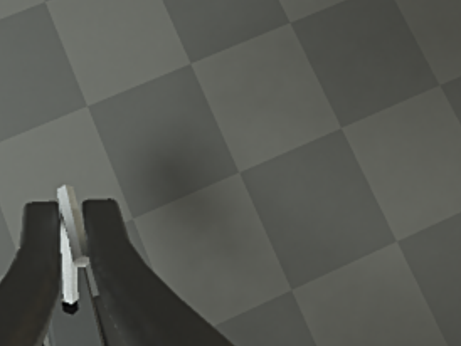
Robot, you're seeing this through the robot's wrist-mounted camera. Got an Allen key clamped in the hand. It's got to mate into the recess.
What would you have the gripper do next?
It's lined up and straight, so slide it straight in.
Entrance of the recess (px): [70, 304]
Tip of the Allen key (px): [70, 296]
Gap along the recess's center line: 4.2 mm
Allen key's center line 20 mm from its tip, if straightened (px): [69, 248]
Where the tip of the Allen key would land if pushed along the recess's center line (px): [70, 305]
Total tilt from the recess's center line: 0°
